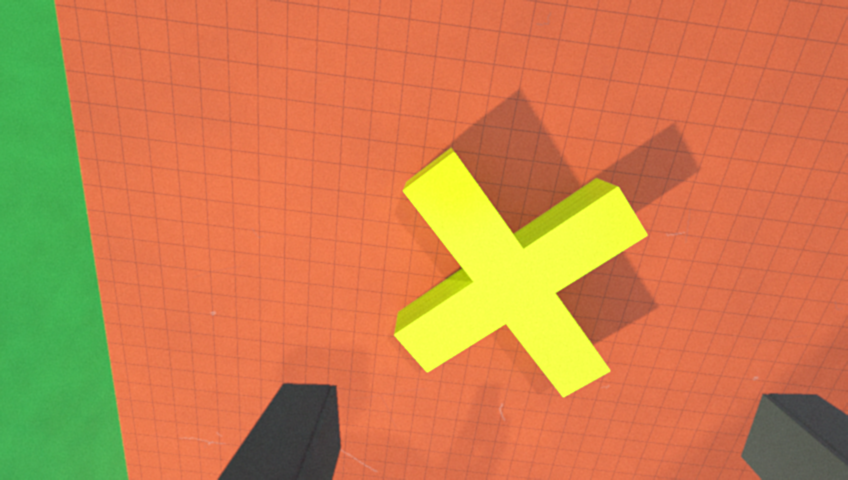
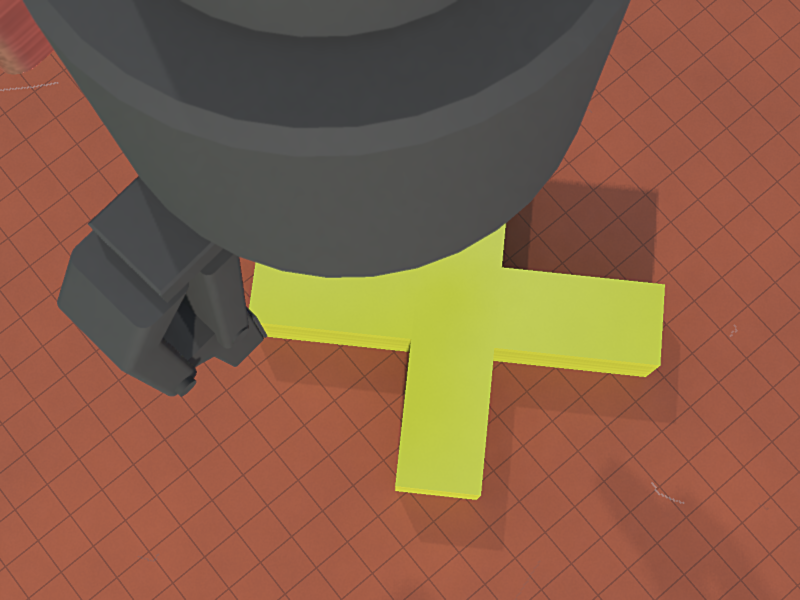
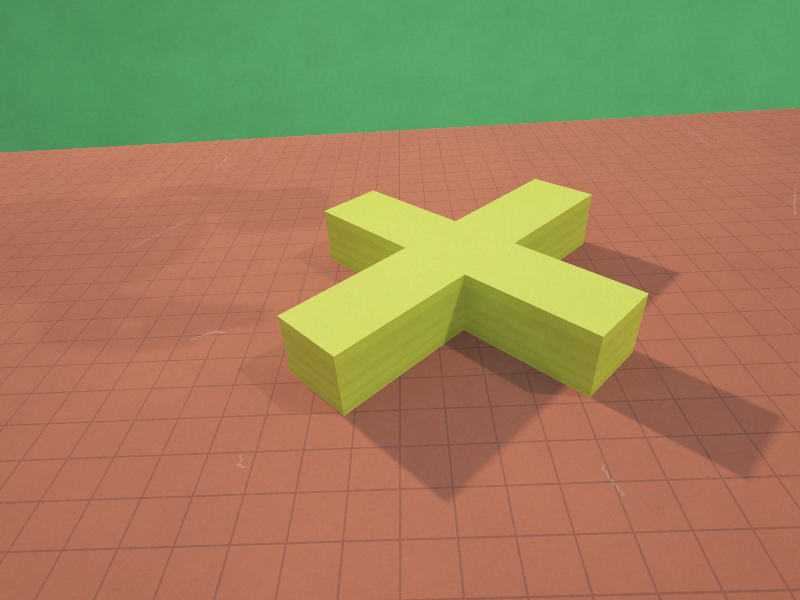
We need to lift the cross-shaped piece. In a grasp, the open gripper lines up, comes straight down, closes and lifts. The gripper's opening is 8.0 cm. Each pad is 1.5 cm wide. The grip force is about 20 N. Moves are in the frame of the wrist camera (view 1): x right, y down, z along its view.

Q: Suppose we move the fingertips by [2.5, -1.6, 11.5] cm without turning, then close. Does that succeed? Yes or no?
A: Yes

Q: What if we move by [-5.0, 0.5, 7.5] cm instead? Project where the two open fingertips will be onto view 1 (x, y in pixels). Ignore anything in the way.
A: [253, 342] and [458, 346]

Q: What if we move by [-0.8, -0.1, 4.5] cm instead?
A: [346, 348] and [602, 353]

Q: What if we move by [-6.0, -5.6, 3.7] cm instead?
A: [161, 169] and [433, 172]

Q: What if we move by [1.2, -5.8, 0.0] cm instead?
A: [401, 121] and [813, 125]
